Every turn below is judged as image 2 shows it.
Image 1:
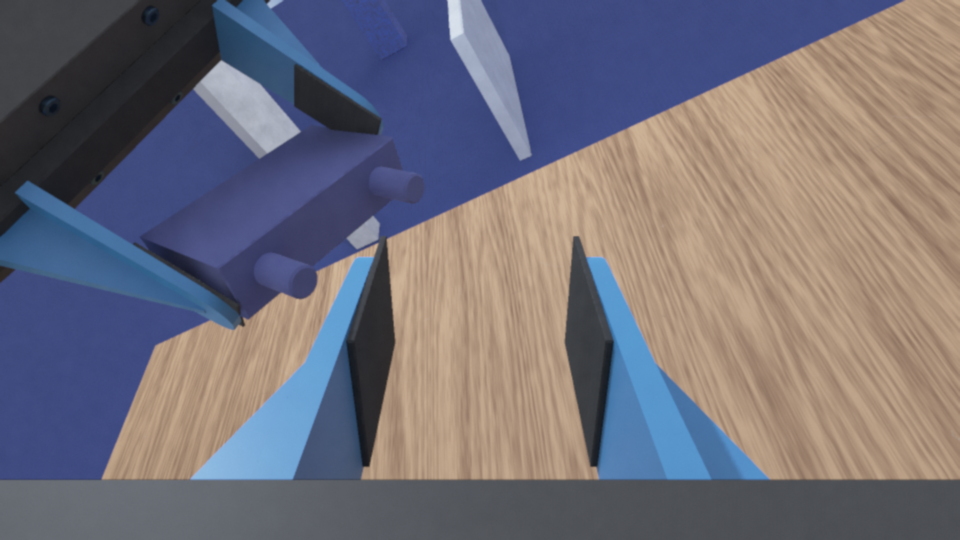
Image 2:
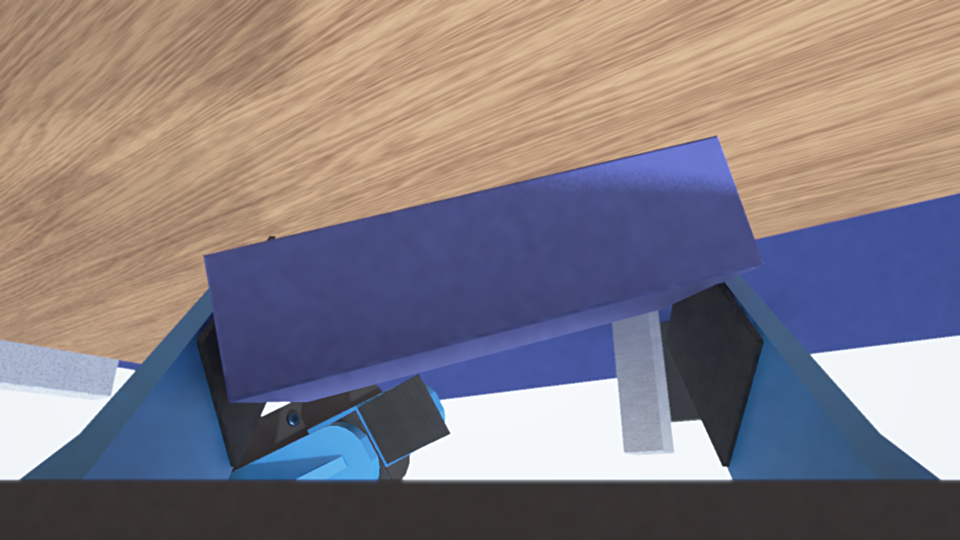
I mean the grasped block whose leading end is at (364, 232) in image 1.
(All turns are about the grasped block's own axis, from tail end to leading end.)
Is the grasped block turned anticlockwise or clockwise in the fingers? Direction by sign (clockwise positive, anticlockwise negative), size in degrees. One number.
-15
